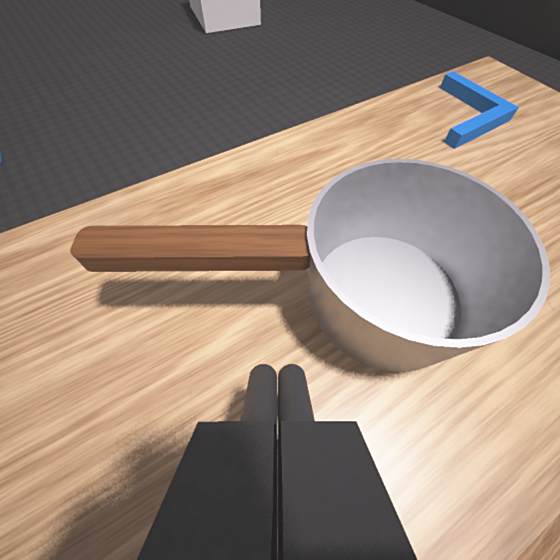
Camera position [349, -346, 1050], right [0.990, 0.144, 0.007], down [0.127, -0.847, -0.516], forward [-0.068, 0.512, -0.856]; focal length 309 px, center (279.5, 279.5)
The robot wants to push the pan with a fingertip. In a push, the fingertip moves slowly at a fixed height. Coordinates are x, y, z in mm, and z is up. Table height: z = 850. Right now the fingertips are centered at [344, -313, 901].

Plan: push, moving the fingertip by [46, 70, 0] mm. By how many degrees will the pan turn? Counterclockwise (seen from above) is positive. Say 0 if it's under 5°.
0

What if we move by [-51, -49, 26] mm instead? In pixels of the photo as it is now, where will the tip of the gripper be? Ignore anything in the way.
[98, 497]

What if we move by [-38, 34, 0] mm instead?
[216, 309]

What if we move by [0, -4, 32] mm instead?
[275, 377]

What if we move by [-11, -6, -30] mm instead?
[255, 405]
